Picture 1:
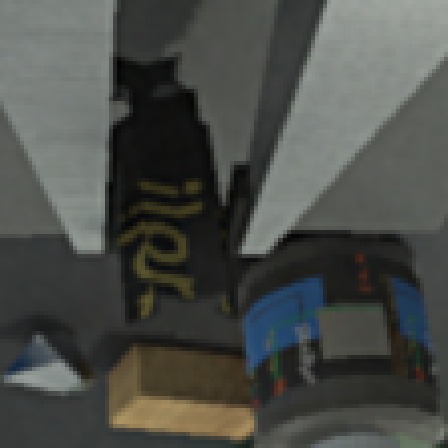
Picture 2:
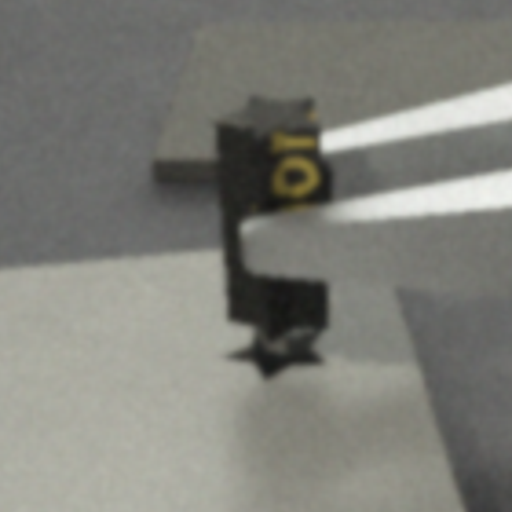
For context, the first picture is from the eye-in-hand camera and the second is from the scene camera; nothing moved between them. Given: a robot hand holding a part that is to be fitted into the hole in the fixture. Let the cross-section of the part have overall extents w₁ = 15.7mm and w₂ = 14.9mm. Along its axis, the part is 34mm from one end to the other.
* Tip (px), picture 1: (158, 113)
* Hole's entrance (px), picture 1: (143, 84)
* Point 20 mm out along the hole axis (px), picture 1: (151, 191)
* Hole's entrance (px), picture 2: (278, 351)
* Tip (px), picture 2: (282, 319)
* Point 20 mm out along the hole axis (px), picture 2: (271, 233)
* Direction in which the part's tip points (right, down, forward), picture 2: [0.02, 0.90, 0.44]
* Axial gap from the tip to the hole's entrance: 6 mm
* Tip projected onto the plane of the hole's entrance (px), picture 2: (284, 357)
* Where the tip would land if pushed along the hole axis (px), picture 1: (155, 81)
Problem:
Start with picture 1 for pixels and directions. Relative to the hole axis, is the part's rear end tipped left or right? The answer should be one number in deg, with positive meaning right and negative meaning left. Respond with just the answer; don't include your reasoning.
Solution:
+3
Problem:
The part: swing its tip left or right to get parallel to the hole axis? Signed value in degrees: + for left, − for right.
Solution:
-3
